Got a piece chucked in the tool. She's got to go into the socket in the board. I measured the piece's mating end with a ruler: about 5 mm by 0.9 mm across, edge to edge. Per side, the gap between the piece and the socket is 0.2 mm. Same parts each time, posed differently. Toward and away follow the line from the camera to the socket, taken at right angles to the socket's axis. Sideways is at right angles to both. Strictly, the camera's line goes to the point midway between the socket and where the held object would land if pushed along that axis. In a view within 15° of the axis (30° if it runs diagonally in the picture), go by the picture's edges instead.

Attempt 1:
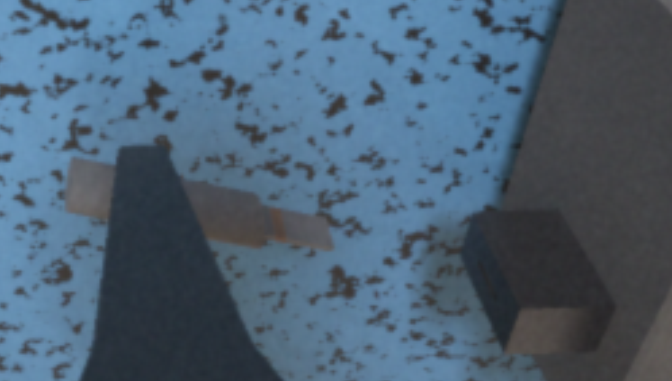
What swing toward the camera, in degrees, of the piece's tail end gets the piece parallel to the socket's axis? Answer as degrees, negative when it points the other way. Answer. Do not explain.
-12
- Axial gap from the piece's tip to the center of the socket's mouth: 18.7 mm

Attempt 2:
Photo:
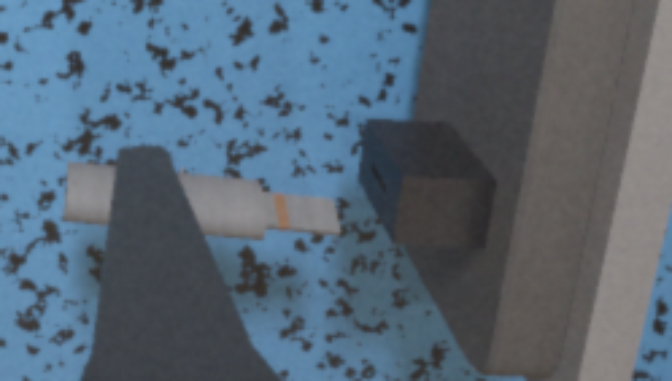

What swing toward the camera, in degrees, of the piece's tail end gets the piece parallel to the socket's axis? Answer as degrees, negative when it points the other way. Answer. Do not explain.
-2
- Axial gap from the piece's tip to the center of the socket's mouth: 3.9 mm

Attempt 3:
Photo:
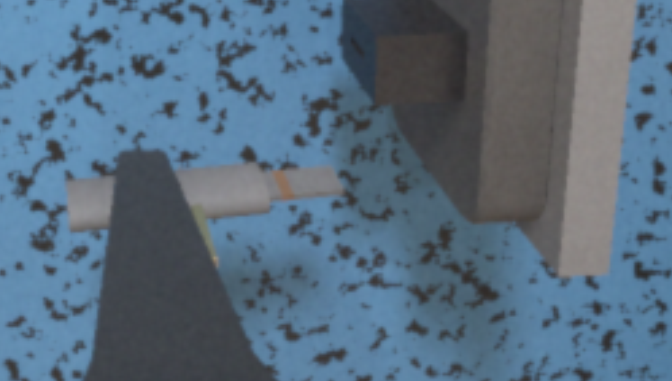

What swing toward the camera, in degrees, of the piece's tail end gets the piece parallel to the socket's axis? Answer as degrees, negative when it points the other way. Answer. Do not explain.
-2
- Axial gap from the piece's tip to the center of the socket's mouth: 3.1 mm

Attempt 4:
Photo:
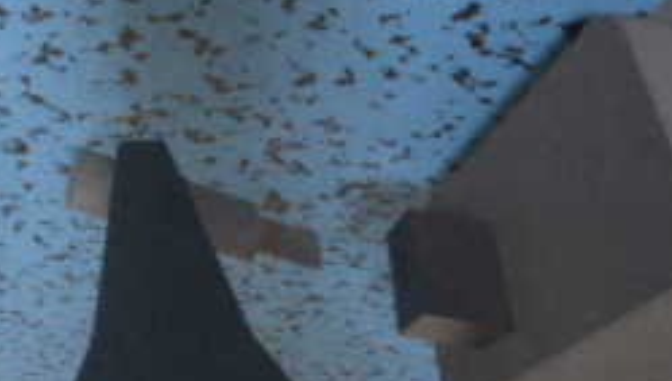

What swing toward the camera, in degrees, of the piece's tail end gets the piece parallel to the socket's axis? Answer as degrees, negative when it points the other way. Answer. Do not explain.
-14
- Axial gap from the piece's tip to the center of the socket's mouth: 11.2 mm

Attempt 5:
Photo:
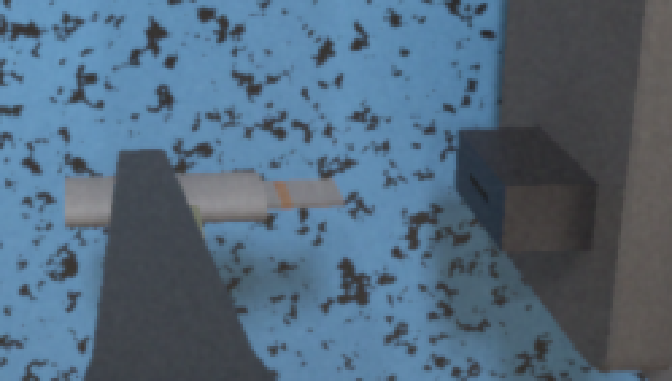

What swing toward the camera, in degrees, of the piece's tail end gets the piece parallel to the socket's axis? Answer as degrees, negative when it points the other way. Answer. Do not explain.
0
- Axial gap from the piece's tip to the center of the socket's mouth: 19.0 mm

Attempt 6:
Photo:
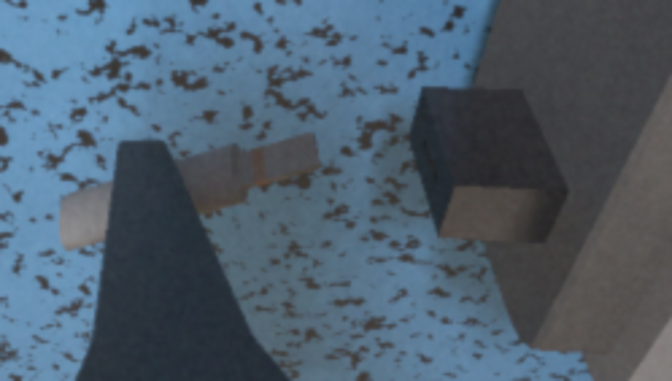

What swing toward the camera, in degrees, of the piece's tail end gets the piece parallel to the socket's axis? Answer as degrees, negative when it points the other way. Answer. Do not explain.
26
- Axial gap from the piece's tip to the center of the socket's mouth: 11.9 mm
